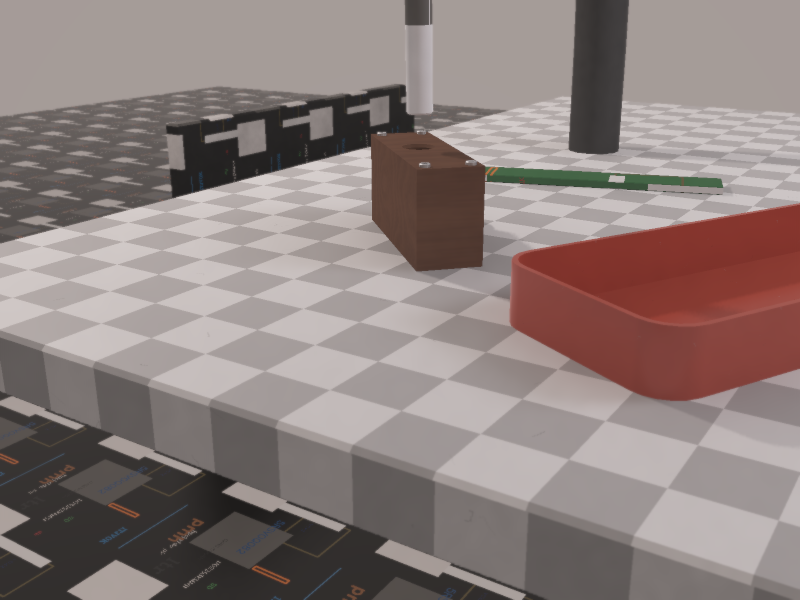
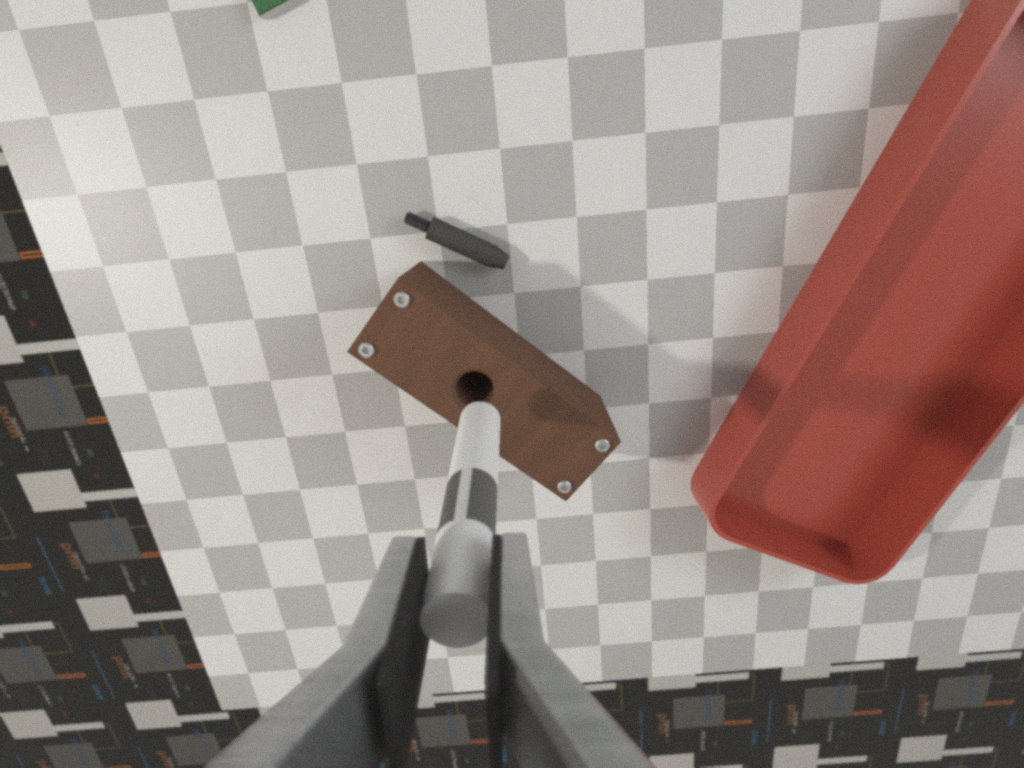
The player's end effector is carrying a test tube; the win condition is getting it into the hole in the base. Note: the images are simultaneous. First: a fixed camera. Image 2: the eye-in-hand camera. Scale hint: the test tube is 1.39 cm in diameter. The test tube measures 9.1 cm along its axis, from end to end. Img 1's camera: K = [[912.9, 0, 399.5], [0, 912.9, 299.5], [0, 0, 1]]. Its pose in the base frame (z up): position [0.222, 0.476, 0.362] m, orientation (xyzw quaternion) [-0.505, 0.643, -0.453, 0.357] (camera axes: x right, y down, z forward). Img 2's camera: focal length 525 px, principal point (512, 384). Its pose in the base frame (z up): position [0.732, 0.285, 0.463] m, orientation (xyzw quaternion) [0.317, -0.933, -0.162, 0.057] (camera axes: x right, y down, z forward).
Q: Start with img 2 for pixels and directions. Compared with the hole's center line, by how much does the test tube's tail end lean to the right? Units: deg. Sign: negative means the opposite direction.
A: 0
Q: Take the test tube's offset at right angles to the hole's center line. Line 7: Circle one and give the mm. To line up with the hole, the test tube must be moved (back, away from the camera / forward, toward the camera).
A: Forward, toward the camera, 3.0 mm
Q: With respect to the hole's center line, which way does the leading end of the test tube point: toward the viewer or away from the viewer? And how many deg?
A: toward, 2°
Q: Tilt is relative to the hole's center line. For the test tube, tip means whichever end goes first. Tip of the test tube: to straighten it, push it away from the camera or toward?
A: Away
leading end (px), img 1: (419, 113)
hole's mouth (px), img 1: (418, 146)
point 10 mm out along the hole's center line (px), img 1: (418, 128)
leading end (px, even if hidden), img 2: (480, 418)
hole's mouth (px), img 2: (474, 390)
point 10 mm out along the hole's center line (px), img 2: (472, 400)
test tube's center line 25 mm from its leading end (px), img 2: (476, 453)
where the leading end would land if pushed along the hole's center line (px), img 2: (483, 399)
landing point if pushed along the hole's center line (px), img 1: (419, 148)
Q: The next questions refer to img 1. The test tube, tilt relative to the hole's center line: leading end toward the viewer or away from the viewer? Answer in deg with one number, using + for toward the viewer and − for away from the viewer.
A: -1
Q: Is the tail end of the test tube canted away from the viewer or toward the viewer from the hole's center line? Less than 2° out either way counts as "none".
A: none
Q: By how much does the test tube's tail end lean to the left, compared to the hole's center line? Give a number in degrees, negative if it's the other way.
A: 1
